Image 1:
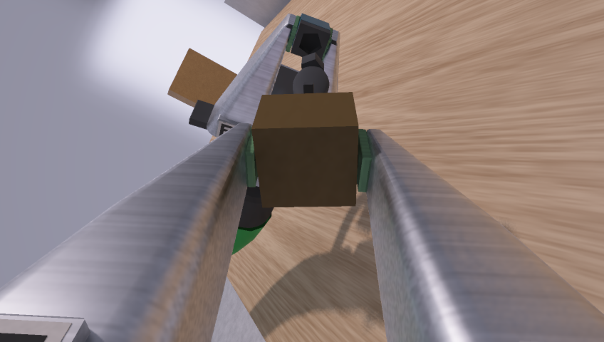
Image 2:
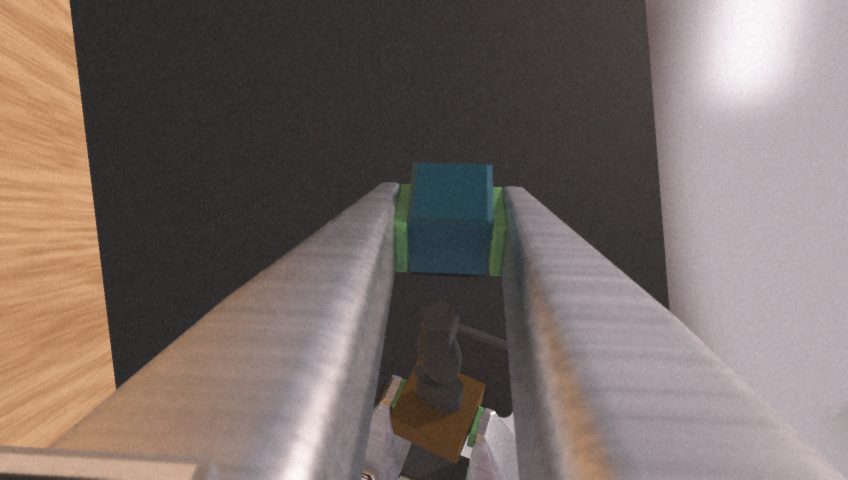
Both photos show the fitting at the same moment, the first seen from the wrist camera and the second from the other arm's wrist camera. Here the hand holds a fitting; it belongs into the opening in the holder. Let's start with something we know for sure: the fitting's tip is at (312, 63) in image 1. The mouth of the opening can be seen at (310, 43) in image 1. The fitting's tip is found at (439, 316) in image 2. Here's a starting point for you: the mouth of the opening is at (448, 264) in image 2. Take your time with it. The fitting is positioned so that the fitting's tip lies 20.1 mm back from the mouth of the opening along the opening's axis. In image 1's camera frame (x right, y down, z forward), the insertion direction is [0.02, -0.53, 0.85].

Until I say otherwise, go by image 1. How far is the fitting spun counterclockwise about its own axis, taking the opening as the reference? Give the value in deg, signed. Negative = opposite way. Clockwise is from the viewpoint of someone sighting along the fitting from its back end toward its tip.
22
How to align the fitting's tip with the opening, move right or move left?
left
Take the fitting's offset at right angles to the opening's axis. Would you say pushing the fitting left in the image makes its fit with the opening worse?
No
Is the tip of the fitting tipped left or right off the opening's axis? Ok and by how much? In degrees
1° right
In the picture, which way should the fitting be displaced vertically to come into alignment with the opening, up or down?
Up
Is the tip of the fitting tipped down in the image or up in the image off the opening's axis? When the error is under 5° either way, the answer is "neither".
neither
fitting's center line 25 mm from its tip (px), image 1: (310, 87)
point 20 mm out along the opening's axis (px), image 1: (310, 56)
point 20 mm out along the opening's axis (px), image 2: (446, 307)
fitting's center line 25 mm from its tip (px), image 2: (438, 359)
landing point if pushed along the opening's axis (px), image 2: (440, 273)
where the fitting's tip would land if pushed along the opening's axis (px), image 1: (312, 49)
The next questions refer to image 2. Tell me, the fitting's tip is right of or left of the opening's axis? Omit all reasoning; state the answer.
left
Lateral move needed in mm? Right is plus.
2 mm
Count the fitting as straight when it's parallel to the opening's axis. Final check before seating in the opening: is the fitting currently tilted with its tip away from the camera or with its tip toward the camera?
It is tilted with its tip 2° away from the camera.
